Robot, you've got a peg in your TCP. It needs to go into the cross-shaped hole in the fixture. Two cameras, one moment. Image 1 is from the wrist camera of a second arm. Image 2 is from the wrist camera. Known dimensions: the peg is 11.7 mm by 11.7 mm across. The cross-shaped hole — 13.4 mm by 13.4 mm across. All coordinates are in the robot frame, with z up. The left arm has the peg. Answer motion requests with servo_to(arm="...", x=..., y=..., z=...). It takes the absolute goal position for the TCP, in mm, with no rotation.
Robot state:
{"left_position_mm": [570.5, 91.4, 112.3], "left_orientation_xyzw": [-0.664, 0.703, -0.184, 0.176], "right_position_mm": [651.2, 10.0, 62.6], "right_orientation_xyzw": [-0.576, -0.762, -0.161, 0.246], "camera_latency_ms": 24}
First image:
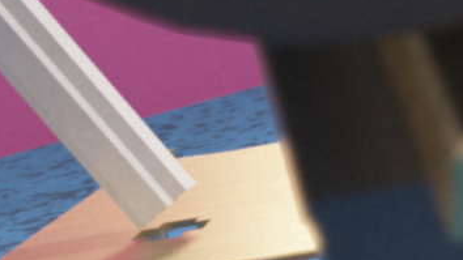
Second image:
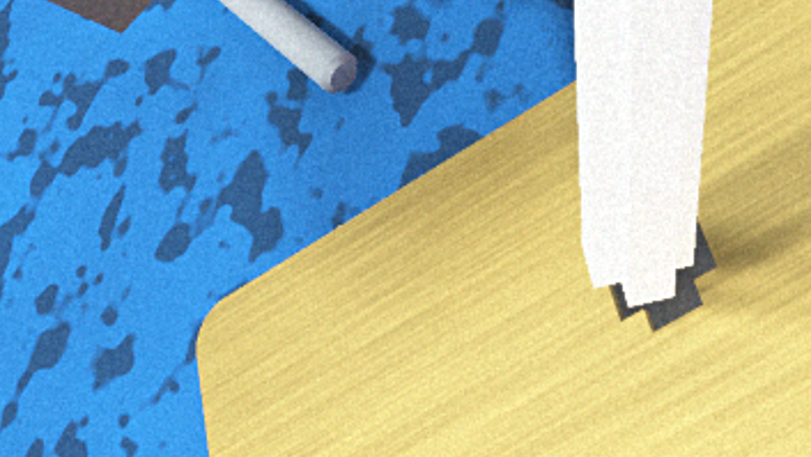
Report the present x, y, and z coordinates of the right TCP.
[651.2, 10.0, 62.6]
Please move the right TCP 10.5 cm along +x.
servo_to(arm="right", x=756.2, y=10.0, z=62.6)
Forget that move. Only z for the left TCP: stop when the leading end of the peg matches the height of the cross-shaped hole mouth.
servo_to(arm="left", x=570.5, y=91.4, z=108.1)
